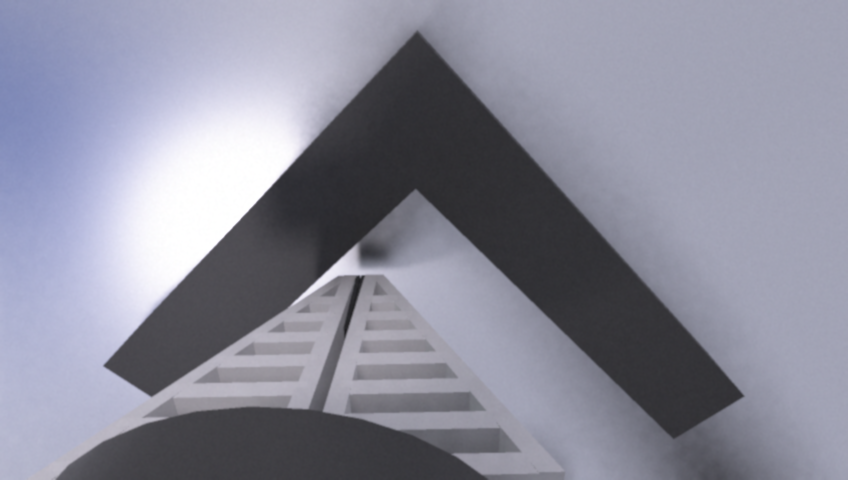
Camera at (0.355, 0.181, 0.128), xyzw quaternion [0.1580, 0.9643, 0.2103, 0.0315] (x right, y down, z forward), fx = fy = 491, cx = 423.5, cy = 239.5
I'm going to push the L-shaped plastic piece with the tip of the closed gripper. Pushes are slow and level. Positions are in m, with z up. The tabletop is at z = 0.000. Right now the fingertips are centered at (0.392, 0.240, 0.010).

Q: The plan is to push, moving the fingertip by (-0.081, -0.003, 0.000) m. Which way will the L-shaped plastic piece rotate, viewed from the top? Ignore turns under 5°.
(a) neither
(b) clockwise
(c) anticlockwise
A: a

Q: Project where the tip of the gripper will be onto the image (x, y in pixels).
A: (656, 186)

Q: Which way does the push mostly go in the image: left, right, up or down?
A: right

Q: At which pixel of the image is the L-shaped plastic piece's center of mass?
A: (432, 261)
